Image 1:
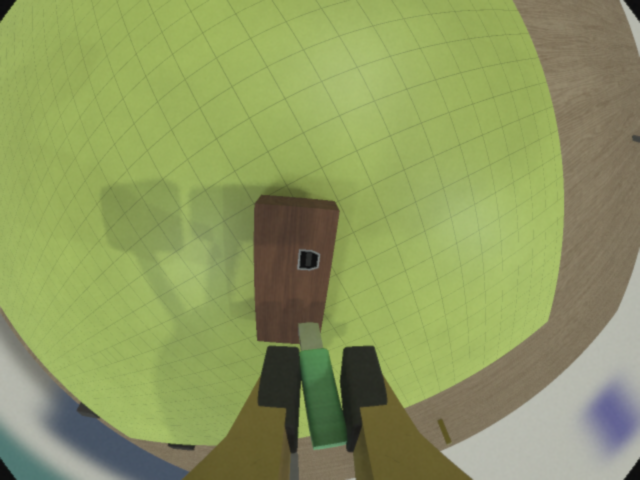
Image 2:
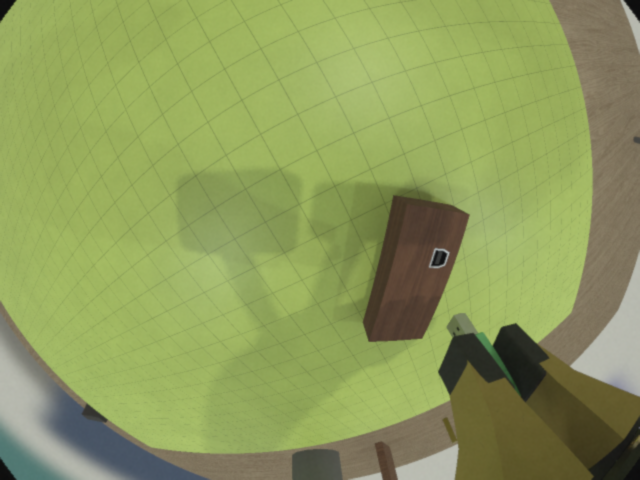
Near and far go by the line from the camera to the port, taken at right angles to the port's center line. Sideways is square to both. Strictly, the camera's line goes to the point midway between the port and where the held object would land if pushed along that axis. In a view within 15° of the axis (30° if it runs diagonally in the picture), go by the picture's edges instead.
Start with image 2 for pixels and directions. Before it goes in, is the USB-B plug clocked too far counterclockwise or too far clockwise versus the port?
counterclockwise

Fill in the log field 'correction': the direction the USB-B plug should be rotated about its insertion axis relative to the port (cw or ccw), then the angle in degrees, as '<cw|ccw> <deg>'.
cw 5

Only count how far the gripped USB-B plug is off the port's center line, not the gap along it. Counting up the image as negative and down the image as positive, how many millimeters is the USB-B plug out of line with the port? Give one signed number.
+11.9 mm

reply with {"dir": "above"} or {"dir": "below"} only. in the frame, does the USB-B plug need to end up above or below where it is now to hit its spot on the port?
{"dir": "above"}

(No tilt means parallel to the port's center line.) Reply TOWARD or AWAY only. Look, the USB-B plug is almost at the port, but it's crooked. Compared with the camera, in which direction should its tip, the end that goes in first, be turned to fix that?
AWAY

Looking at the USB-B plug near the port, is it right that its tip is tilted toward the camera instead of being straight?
Yes
